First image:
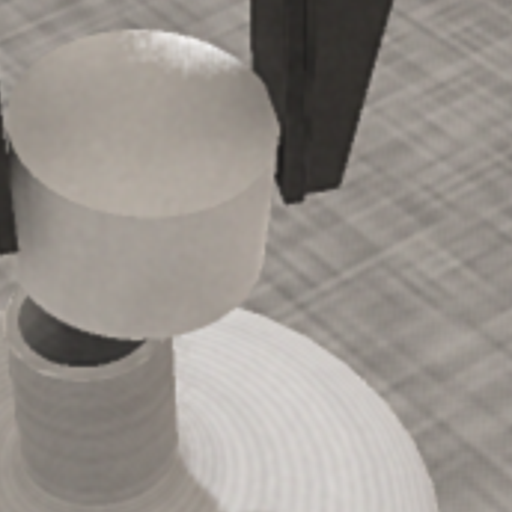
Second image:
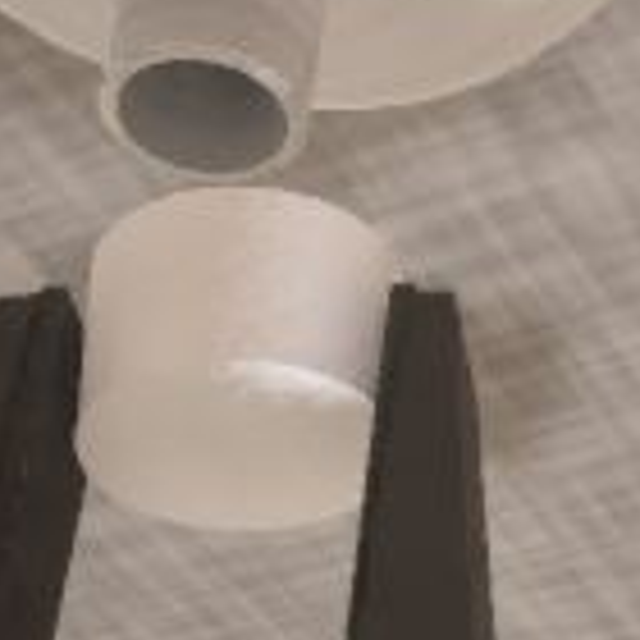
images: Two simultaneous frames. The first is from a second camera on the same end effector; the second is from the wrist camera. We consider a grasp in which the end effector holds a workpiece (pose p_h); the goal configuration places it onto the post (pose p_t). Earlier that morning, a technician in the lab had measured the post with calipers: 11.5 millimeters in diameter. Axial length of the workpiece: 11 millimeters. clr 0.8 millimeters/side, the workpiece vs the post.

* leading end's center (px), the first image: (136, 245)
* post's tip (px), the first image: (87, 316)
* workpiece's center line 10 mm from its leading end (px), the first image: (143, 135)
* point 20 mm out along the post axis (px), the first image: (66, 97)
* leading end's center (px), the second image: (249, 276)
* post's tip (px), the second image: (202, 117)
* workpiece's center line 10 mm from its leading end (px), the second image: (241, 428)
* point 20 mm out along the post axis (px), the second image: (146, 405)
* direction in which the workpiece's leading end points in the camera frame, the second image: [-0.10, -0.82, 0.56]
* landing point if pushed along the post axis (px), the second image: (270, 153)
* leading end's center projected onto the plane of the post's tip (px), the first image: (142, 339)
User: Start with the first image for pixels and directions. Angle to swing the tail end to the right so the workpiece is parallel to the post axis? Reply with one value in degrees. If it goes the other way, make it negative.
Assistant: -5
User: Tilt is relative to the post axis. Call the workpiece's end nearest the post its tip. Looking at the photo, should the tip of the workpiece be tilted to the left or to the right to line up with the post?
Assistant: To the right.
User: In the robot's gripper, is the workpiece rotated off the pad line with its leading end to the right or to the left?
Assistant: left
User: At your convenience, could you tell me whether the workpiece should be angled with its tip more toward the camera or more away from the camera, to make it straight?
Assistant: Toward
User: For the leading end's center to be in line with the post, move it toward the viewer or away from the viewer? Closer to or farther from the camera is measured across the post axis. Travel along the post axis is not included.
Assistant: away
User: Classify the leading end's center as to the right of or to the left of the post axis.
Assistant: right
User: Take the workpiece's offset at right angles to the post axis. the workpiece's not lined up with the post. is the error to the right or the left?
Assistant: to the right
